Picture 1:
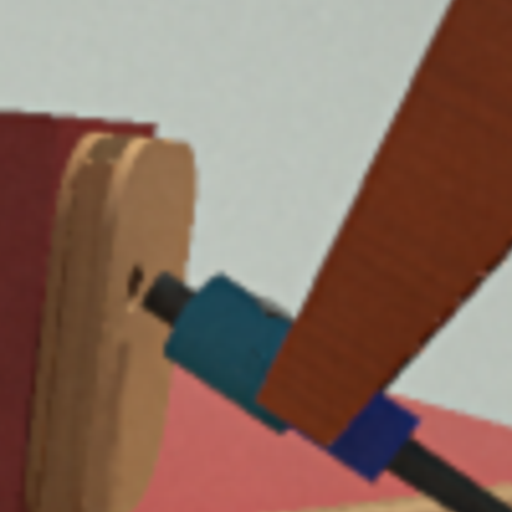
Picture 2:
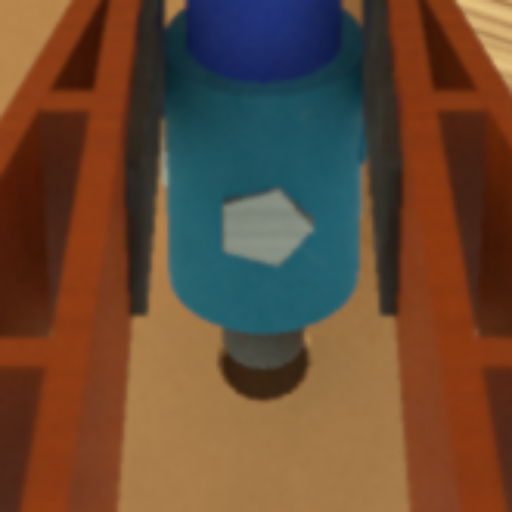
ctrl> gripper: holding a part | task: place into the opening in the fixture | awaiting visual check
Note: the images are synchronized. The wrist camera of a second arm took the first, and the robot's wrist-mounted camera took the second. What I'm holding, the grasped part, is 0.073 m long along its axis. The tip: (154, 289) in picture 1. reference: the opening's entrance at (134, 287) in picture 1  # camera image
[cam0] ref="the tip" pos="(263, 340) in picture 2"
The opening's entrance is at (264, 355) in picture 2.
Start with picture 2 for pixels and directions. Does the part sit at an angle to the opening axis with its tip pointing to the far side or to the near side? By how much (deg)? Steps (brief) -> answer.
Tip at (263, 340)
20 mm back along its center line: (263, 124)
If it were straight, that would be at (245, 215)
The difference has a component of 99.8 px to the far side
At about 12.5 px/mm, that's 99.8 / 12.5 = 8.0 mm
Its rear end leans asin(8.0 / 20) = 24° that way, so its tip points to the near side
Answer: 24° to the near side
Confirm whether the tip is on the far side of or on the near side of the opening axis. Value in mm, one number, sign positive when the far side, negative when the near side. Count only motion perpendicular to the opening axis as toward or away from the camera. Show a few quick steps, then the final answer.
Picture 2: tip at (263, 340), opening at (264, 355)
Picture 1: tip at (154, 289), opening at (134, 287)
Let g be the gap along the axis, d the offset away from picture 2's camera, and s the offset to the right in picture 2
s ≈ 0.1 mm
In picture 2 it looks 1.1 mm out along the axis: 0.41 g + 0.91 d = 1.1
In picture 1 it looks 2.9 mm out along the axis: 0.96 g + 0.07 d - 0.26 s = 2.9
Solving: g = 3.1 mm, d = -0.2 mm
Answer: -0.2
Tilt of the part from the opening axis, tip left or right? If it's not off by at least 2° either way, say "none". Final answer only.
left
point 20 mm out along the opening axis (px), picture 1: (269, 306)
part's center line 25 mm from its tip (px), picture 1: (296, 384)
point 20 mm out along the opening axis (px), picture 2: (246, 233)
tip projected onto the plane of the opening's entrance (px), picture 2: (266, 357)
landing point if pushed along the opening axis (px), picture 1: (134, 286)
